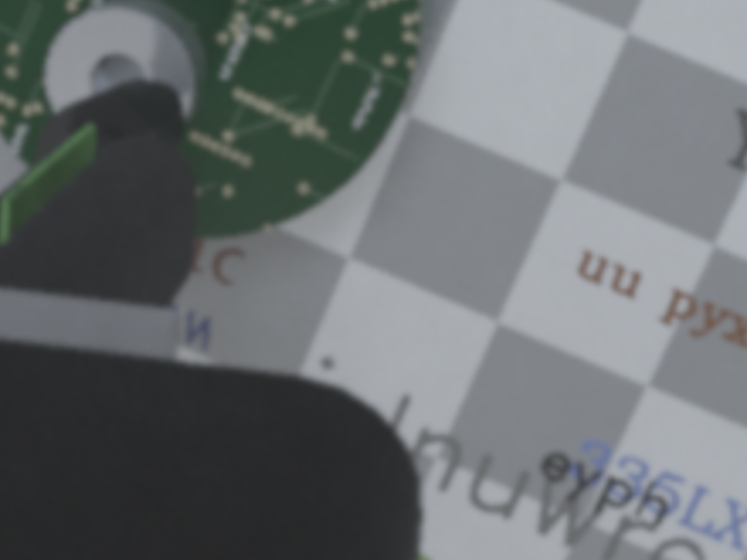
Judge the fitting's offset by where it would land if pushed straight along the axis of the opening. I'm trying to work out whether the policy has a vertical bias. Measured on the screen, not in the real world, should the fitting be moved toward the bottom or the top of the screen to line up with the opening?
Top

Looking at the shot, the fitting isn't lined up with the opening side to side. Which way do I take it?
Left
